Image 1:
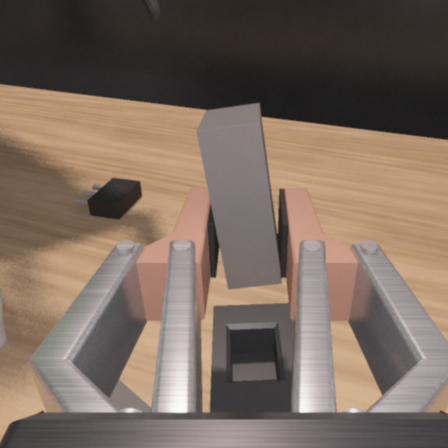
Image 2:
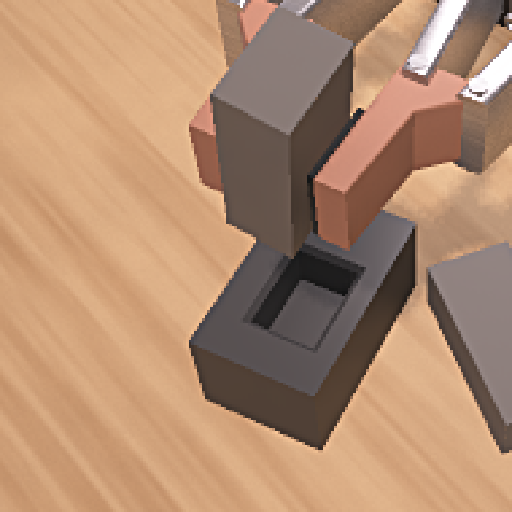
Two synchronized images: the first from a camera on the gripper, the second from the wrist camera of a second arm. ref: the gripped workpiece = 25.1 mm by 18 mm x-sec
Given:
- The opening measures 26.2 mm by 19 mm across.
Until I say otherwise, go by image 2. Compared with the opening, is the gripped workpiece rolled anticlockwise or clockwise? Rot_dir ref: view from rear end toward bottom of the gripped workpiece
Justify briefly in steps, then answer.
Across its bottom, its midline runs from (255, 183) to (320, 218)
Matched to the opening, that would run from (254, 185) to (321, 216)
So it's rolled about 3° clockwise
Final answer: clockwise
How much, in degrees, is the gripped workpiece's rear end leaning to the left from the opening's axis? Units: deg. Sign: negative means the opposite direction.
-3
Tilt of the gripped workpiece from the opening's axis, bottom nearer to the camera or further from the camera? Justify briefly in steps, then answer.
If it were straight, the gripped workpiece would be seen about 38° from end-on
It's seen about 29° from end-on
Its rear end leans 38 - 29 = 9° nearer to the camera, so its bottom points further from the camera
Final answer: further
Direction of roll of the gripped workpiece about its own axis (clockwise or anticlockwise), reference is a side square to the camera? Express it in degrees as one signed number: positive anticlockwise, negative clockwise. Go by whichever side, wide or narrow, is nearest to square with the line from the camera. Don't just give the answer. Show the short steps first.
Across its bottom, its midline runs from (255, 183) to (320, 218)
Square to the camera, that would run from (249, 201) to (325, 199)
So it's rolled about 33° clockwise
Final answer: -33
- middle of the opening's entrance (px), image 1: (253, 350)
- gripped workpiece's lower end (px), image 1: (255, 266)
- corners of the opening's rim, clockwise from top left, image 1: (230, 326), (274, 325), (280, 376), (230, 378)
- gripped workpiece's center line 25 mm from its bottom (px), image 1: (244, 202)
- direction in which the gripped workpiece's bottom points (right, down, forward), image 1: [0.14, 0.89, 0.43]
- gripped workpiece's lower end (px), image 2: (287, 200)
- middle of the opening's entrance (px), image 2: (304, 294)
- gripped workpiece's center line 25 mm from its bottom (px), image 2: (286, 146)
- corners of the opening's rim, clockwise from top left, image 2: (296, 245), (358, 270), (312, 345), (249, 318)
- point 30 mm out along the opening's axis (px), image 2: (295, 228)
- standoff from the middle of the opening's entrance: 42.1 mm
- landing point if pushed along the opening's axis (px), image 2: (300, 296)
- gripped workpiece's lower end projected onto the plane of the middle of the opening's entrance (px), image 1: (255, 347)
